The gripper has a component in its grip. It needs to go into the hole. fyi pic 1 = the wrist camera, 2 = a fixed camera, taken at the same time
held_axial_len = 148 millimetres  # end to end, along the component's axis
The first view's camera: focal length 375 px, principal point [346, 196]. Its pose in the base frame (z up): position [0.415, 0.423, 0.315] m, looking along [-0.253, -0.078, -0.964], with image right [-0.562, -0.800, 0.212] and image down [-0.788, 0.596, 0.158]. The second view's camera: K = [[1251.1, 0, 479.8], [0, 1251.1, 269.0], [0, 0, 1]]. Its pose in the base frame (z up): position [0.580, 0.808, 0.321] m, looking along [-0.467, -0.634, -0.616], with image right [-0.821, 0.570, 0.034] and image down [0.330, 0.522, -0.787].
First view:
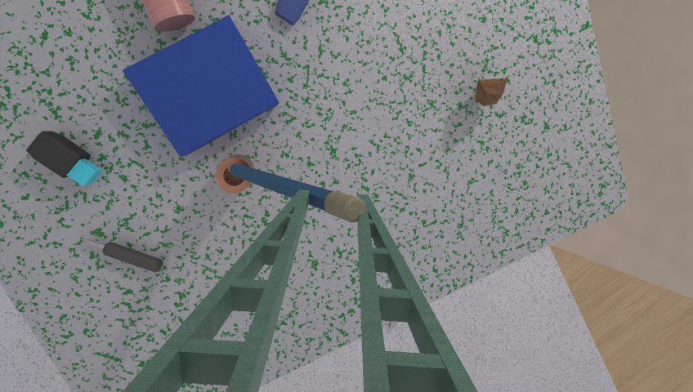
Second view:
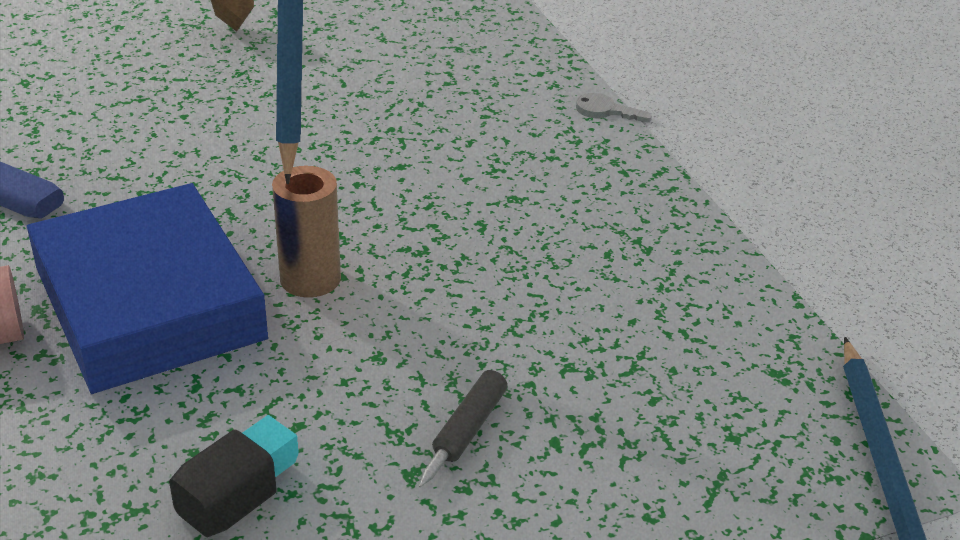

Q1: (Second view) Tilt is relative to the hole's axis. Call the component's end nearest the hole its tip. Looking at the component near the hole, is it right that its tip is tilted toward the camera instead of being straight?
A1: Yes
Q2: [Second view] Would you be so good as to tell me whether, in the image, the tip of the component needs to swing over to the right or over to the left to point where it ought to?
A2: It needs to swing 4.8° over to the right.
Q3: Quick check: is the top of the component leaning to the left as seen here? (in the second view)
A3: No.
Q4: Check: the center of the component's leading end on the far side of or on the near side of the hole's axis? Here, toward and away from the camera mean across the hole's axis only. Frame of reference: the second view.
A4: near side
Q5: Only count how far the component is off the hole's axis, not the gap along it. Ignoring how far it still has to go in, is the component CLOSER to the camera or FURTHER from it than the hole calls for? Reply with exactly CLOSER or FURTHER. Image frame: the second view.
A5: CLOSER
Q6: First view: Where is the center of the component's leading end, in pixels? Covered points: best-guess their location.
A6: [228, 167]
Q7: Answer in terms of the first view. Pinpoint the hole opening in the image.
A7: [234, 175]
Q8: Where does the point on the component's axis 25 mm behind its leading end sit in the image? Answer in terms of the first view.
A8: [240, 171]
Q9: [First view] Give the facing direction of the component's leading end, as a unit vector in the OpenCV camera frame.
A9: [-0.55, -0.16, 0.82]
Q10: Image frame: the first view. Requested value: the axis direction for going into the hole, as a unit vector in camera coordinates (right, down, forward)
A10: [-0.21, -0.16, 0.96]
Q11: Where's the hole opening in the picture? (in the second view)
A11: [304, 183]
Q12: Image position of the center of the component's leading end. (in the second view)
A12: [287, 184]
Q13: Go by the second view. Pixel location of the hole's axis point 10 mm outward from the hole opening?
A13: [303, 160]
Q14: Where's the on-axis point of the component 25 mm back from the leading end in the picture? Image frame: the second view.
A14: [288, 117]
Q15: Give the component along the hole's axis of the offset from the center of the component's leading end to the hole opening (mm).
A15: 1.8
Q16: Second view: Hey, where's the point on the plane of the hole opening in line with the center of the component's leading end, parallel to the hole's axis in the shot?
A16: [287, 188]
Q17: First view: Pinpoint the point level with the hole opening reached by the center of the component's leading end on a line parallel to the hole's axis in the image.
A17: [228, 167]
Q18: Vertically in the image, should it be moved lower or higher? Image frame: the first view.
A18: Lower
